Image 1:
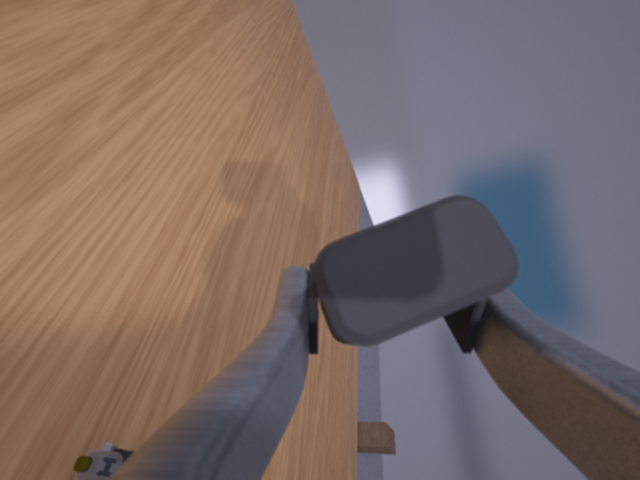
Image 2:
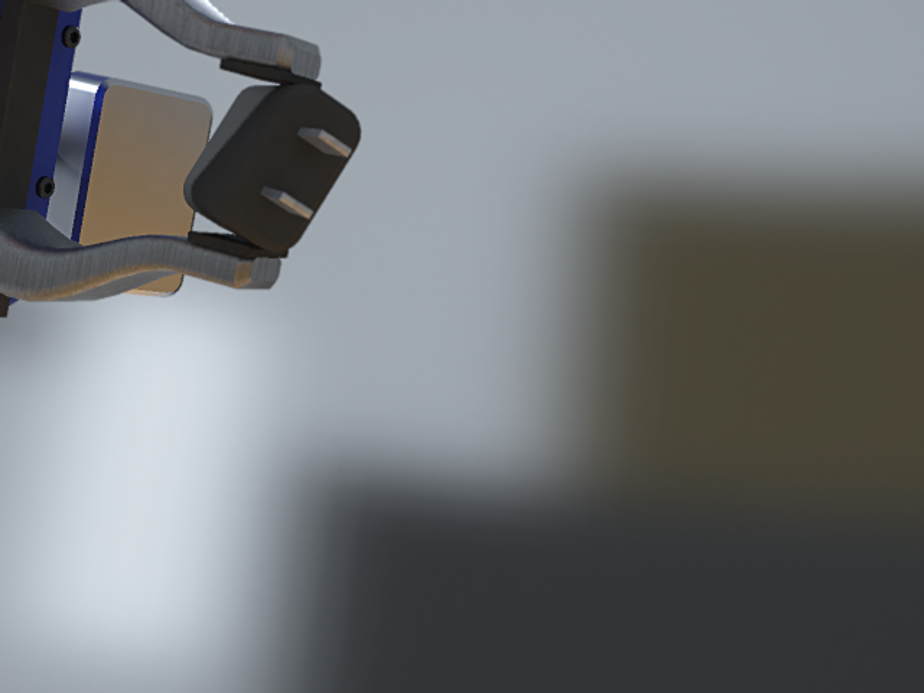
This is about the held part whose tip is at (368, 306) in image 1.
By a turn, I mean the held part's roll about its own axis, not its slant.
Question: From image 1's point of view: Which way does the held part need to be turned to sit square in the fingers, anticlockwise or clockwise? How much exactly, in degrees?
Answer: 21.5 deg clockwise
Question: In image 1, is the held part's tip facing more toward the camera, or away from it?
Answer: away
